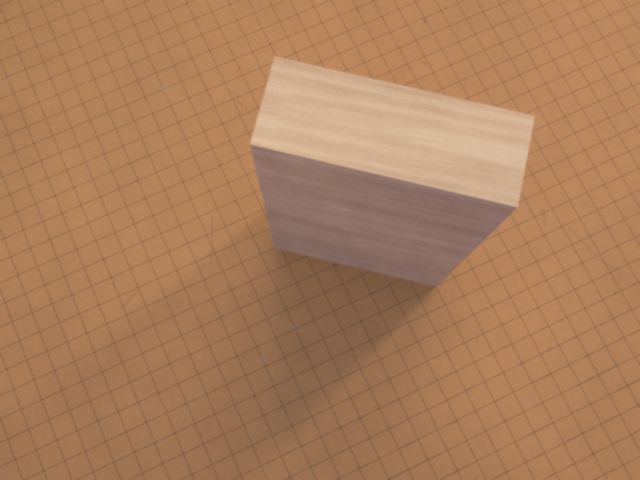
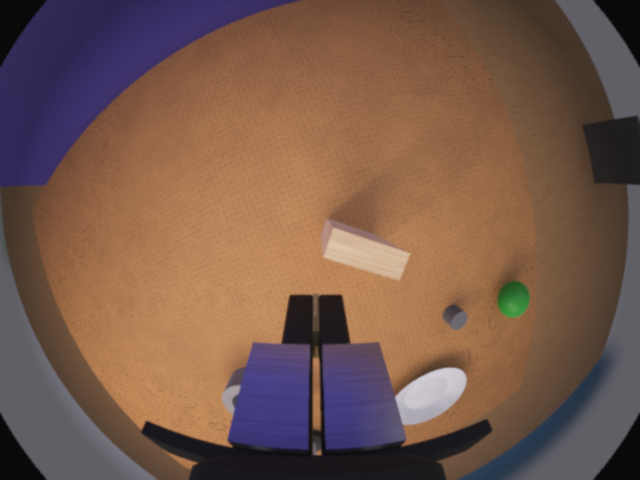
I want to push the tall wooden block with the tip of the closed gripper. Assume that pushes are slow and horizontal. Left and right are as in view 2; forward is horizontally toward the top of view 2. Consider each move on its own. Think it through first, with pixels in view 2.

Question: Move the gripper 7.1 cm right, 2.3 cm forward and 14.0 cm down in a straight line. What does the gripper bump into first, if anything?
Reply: Path of the gripper's tip: (315, 307) to (375, 235)
Height above the table: 17.7 cm to 3.7 cm
After 6.3 cm, a finger hits the tall wooden block at (366, 270).
Answer: The tall wooden block

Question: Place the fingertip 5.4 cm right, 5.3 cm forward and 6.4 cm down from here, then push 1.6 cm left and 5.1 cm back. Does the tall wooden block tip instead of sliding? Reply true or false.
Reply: Center of mass: (355, 242)
Path: (380, 211) to (359, 270)
The push is 11.4 cm up, and the edge of the base is 1.3 cm past the center of mass.
Tipping takes table friction over about 0.1, and most tables have more.
Answer: true
